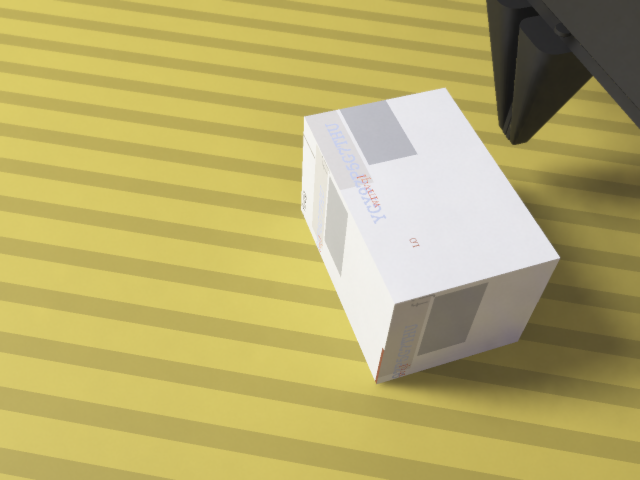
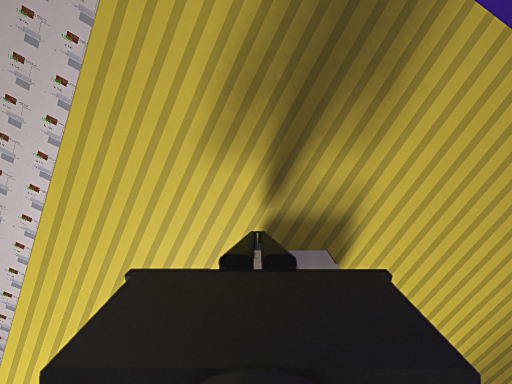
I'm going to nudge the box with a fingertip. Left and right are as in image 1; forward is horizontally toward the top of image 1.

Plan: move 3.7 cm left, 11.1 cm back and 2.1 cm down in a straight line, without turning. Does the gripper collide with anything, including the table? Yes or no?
Yes
